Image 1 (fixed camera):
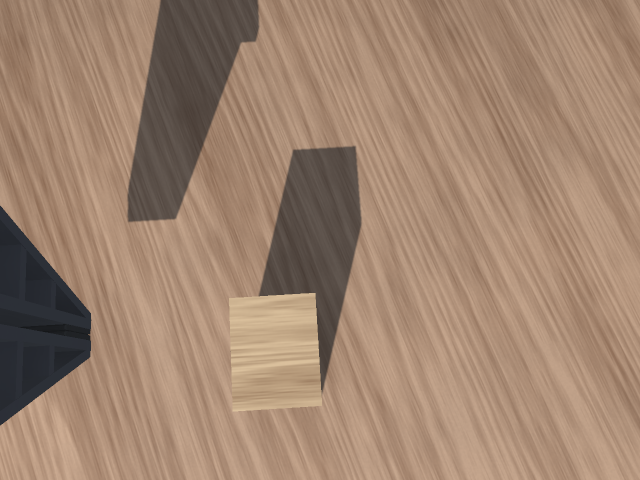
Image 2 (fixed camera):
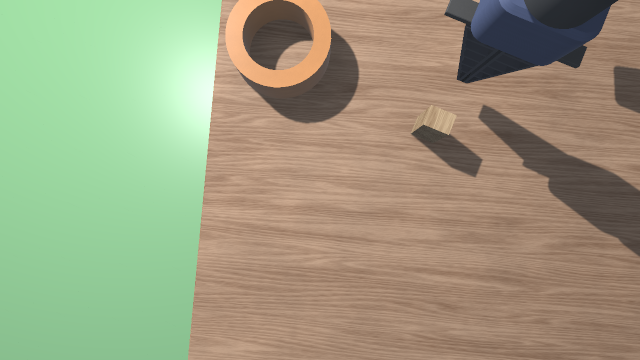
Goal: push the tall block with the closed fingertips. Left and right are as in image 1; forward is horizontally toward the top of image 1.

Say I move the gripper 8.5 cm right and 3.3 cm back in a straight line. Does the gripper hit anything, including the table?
Yes
